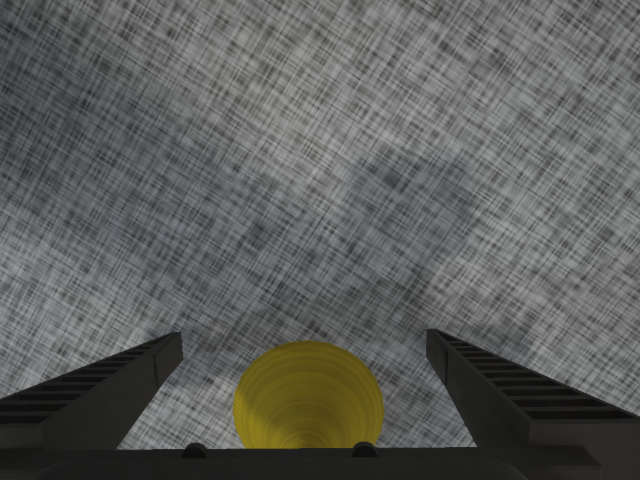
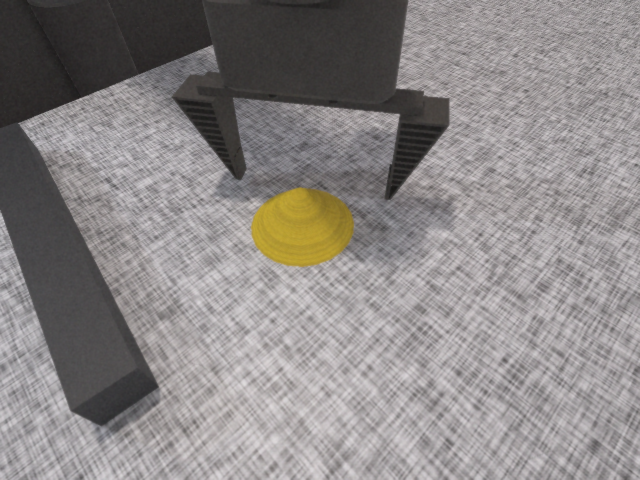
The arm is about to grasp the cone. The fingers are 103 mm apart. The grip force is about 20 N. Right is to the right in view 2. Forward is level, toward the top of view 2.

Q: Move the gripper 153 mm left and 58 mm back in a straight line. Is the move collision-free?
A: No.
